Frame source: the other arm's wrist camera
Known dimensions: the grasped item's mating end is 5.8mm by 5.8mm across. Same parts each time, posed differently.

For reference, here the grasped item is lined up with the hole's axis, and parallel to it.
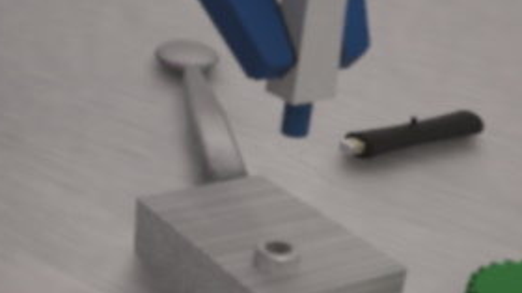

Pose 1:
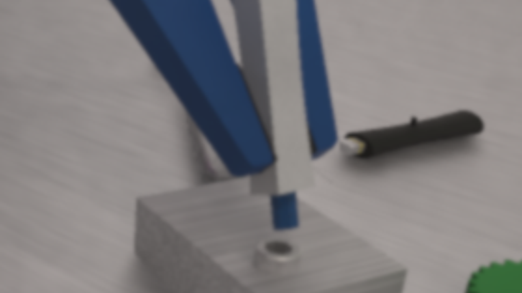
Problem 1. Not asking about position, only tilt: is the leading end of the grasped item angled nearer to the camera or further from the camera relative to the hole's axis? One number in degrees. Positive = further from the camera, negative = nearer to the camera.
-17

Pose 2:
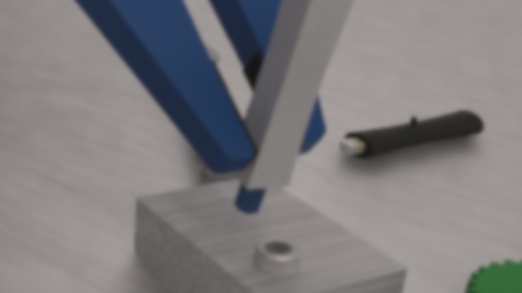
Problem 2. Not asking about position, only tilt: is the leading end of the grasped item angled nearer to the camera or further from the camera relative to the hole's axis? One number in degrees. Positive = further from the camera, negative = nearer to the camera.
7
